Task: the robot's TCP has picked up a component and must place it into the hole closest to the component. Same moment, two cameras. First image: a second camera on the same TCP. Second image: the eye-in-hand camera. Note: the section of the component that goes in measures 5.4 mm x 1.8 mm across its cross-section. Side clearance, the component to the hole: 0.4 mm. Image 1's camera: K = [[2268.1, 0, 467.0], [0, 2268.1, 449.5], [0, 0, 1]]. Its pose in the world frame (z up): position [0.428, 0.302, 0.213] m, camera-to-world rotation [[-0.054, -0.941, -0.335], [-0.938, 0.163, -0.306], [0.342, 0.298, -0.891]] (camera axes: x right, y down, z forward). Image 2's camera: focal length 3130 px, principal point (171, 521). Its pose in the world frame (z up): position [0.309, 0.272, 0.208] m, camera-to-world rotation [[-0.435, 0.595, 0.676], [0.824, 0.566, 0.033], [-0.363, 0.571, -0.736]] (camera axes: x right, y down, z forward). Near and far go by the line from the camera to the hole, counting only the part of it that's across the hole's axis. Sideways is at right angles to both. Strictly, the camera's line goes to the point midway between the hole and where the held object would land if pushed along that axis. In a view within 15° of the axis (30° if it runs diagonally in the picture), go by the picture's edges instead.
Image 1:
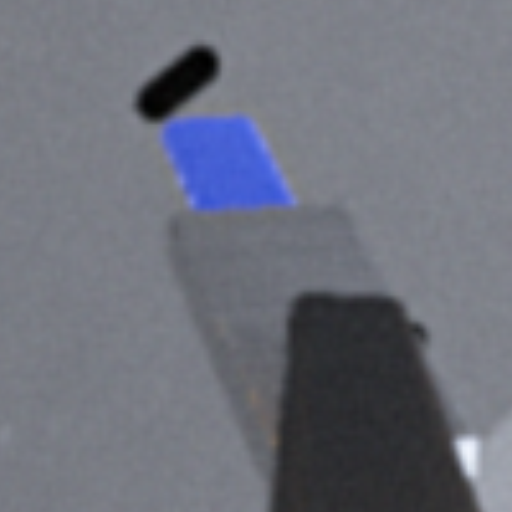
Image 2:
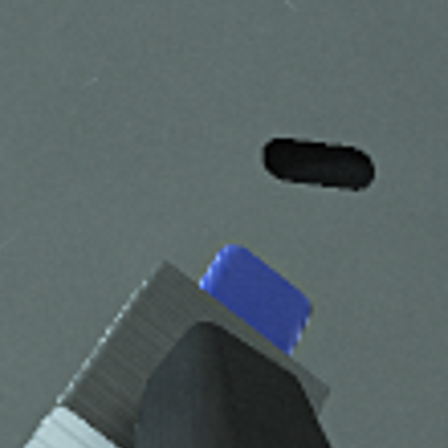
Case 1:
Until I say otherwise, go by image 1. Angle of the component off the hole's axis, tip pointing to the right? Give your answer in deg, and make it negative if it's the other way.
0
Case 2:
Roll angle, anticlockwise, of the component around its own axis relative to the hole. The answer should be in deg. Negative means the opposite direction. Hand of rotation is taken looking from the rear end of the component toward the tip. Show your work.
Across its tip, its midline runs from (160, 133) to (252, 128)
Matched to the hole, that would run from (168, 157) to (245, 104)
So it's rolled about 36° clockwise
Answer: -36
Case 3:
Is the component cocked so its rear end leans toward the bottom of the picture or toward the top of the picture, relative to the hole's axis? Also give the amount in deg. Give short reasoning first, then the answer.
Tip at (207, 131)
10 mm back along its center line: (252, 224)
If it were straight, that would be at (252, 164)
The difference has a component of 62.8 px toward the bottom of the picture
At about 18.56 px/mm, that's 62.8 / 18.56 = 3.4 mm
Its rear end leans asin(3.4 / 10) = 20° that way, so its tip points toward the top of the picture
Answer: Down, 20 deg
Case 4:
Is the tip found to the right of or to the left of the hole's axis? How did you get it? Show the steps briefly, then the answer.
Tip at (207, 131), hole at (177, 83)
Gap along the axis ≈ 11.7 mm
Pushed straight in, it lands at (161, 98)
Its miss has a component of 17.2 px to the left
Scale that way ≈ 16.07 px/mm
Offset = 17.2 / 16.07 = 1.1 mm
Answer: Left
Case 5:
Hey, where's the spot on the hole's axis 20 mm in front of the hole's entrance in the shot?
(263, 141)
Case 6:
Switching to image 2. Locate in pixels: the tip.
(264, 284)
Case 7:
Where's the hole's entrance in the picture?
(318, 164)
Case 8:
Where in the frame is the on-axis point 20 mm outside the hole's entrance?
(177, 372)
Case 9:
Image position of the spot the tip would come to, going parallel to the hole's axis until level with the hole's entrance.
(342, 166)
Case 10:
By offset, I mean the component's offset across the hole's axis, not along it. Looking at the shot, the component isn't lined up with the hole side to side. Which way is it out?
Right
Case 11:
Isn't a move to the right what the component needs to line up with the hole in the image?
No
